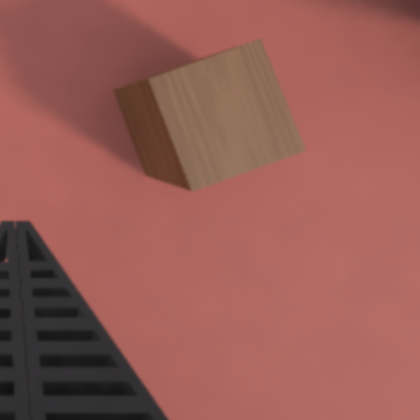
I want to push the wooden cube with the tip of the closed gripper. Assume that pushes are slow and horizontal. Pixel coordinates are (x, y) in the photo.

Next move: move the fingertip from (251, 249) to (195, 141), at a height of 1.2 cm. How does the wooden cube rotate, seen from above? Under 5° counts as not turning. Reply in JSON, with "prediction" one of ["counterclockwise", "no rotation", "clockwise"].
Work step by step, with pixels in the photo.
In the photo, it goes mostly up.
The center of mass is at (195, 116). Projected to the push's height, it's at (183, 116).
The push's line passes through the center of mass.
Pushing up, through the center of mass, slides it with almost no turn.
Answer: {"prediction": "no rotation"}
